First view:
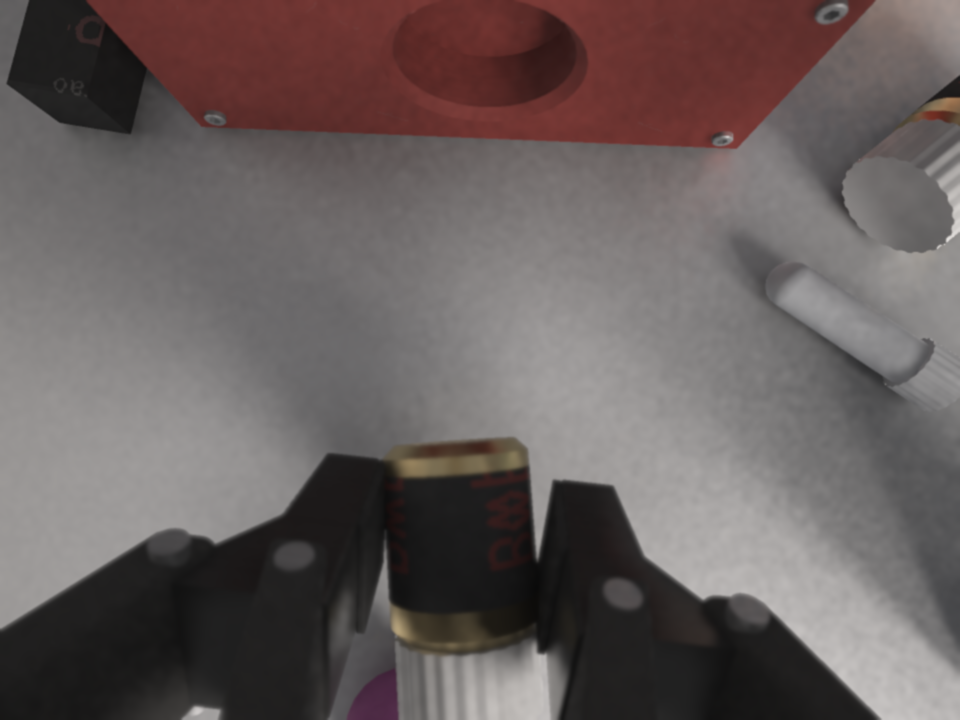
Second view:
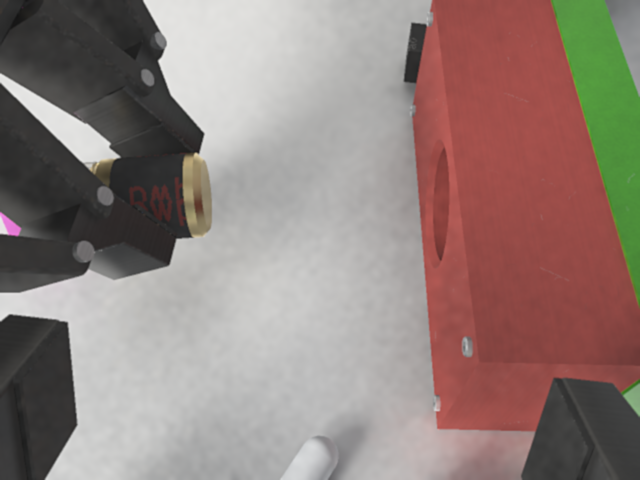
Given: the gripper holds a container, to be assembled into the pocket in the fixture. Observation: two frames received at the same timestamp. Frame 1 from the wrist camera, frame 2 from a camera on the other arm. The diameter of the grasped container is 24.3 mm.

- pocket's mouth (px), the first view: x=484, y=69
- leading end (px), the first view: x=454, y=441
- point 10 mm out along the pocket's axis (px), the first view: x=481, y=122
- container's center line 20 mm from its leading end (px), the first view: x=462, y=564
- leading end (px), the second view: x=206, y=194
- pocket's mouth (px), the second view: x=436, y=204
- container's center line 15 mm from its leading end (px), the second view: x=154, y=198
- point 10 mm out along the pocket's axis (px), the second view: x=401, y=203
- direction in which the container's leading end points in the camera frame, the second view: [1.00, -0.07, 0.04]
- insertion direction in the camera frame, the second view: [1.00, 0.02, -0.01]
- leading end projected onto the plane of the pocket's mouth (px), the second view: x=435, y=199
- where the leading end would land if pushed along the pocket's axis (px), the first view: x=470, y=71
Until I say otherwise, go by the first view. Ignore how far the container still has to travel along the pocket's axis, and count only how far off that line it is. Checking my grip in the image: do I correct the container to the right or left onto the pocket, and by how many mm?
Right, 2 mm
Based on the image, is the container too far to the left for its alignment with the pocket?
Yes
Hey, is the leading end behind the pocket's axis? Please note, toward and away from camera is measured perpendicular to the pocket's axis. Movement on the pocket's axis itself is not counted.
yes
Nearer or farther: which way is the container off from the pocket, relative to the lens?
Farther
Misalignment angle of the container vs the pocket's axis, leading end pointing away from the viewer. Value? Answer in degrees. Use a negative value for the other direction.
0
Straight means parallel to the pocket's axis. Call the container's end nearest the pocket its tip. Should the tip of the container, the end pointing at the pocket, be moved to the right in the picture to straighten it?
Yes
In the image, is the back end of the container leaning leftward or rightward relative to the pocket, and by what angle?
Rightward, 6°
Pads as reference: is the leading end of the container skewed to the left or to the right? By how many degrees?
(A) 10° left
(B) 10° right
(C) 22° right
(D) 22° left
A
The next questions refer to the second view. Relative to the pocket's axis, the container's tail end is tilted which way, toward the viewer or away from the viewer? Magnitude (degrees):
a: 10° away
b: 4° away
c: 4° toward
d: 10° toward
c
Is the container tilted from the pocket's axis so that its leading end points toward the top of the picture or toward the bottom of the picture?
up
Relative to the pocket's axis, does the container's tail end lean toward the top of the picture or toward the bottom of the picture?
down
